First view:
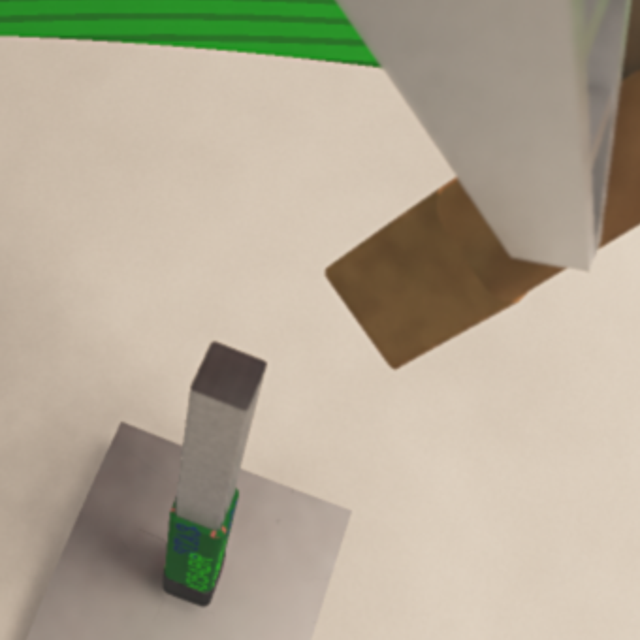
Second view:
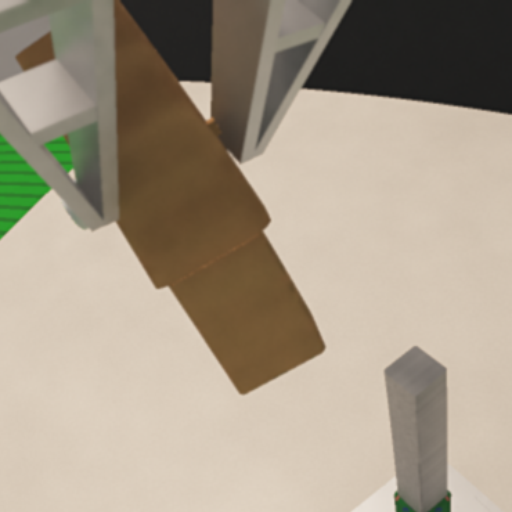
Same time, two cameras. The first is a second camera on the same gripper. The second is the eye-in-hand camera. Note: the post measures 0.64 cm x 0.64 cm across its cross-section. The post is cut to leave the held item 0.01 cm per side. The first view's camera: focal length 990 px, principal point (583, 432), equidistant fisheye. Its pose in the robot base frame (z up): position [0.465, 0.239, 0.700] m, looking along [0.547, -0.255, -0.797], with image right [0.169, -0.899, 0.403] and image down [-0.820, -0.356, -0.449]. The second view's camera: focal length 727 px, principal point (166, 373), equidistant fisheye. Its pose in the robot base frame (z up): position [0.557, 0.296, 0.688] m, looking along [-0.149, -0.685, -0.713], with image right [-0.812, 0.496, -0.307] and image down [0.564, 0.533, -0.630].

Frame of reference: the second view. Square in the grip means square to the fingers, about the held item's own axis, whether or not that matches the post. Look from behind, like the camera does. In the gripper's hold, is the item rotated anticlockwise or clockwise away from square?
It's rotated clockwise by 27 degrees.

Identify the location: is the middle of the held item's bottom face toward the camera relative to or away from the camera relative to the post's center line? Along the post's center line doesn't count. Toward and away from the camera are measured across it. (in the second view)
away

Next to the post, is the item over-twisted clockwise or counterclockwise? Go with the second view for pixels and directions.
clockwise

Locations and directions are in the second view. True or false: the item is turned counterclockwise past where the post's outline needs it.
False

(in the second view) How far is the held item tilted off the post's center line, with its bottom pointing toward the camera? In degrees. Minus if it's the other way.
19

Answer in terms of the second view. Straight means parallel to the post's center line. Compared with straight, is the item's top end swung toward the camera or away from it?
The top end is swung away from the camera.

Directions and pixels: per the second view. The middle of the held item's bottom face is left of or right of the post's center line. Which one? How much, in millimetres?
left, 17.7 mm

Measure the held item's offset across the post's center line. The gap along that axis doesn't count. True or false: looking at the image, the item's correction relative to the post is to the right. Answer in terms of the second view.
True

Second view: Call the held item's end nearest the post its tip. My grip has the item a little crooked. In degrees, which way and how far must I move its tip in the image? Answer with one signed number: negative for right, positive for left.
16°

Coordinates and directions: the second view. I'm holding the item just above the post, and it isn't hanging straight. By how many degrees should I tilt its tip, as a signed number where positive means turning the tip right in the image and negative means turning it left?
-16°
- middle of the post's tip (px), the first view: (229, 375)
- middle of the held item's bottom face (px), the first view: (388, 296)
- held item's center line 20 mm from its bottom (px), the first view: (525, 211)
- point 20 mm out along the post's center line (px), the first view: (255, 256)
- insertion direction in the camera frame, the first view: [-0.40, 0.45, 0.80]
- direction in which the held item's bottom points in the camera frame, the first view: [-0.75, 0.31, 0.59]
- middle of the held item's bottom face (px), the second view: (278, 353)
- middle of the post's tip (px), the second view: (415, 370)
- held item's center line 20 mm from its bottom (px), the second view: (200, 229)
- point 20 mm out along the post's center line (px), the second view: (404, 258)
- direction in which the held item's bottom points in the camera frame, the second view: [0.53, 0.76, 0.37]
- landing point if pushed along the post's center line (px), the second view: (284, 376)
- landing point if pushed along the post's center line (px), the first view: (377, 321)

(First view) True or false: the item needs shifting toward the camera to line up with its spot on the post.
True
